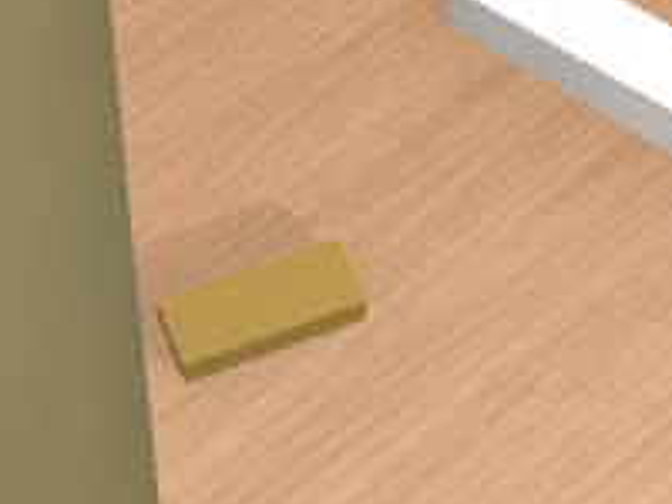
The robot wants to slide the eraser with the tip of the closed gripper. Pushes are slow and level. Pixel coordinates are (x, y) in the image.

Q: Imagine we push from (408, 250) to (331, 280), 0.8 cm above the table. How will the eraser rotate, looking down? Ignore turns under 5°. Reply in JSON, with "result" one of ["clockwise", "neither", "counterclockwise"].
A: {"result": "neither"}
